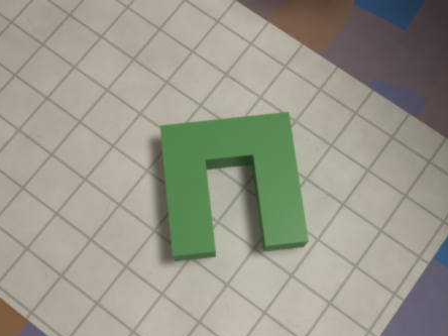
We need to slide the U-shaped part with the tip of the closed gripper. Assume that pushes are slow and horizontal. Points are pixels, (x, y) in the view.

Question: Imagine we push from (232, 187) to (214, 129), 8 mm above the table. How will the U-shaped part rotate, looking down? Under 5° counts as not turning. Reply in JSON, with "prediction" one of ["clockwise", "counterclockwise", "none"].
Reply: {"prediction": "none"}
